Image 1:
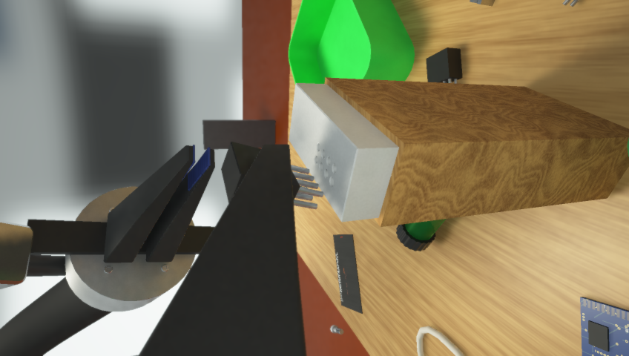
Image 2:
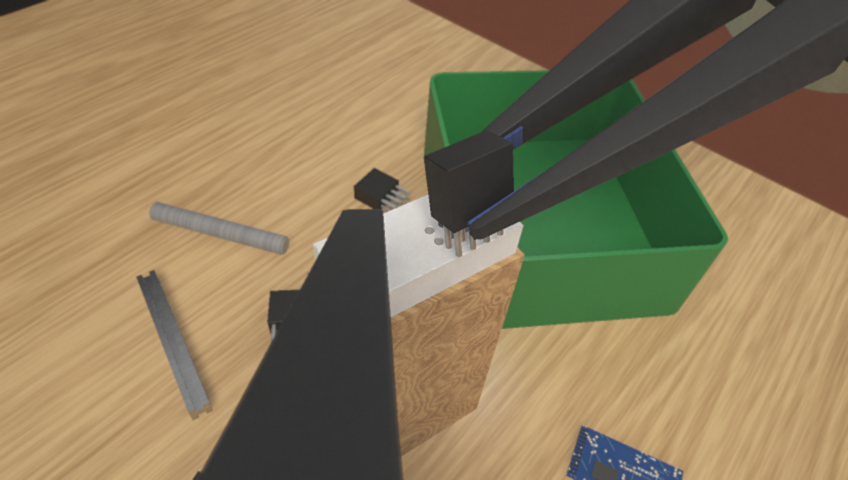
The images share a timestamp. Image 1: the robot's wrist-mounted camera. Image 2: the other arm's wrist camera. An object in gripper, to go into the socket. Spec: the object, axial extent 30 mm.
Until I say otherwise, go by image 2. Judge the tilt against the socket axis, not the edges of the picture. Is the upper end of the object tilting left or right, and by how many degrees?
Left, 12 degrees
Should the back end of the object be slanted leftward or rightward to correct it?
It should be slanted rightward.
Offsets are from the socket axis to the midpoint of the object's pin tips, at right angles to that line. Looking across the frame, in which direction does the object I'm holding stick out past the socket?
To the right.
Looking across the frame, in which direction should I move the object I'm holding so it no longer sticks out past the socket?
To the left.
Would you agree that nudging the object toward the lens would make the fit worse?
Yes
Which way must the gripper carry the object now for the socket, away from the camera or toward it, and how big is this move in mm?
Away from the camera, 7.1 mm.
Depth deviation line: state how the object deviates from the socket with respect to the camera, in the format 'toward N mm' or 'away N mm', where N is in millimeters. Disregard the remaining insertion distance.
toward 7.1 mm
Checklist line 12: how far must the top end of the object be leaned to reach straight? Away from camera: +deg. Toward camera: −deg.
-11°
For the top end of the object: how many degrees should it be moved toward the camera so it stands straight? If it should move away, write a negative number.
+11°
